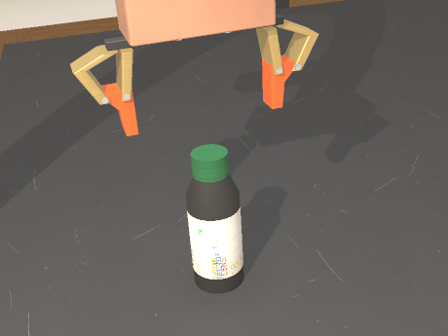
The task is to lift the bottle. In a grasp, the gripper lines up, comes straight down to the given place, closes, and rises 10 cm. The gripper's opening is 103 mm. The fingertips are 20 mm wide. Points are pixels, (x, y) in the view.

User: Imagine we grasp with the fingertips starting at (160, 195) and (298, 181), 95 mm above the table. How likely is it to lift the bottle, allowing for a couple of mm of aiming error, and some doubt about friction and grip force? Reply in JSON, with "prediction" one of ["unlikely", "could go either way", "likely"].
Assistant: {"prediction": "unlikely"}
